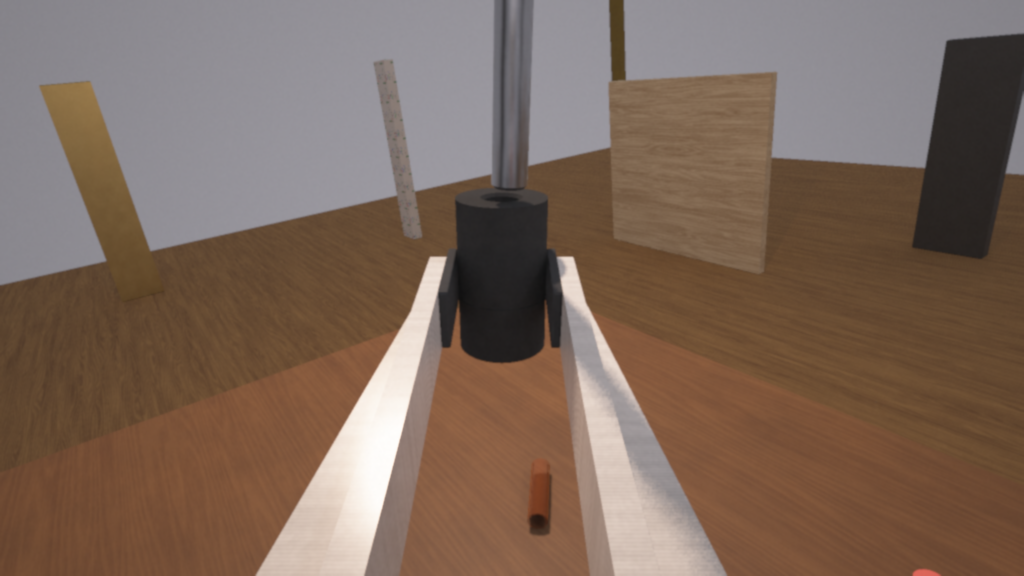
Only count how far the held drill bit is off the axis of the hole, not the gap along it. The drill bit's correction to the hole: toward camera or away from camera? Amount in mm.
Away from camera, 5 mm.

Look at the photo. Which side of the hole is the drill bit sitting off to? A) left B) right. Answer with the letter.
B
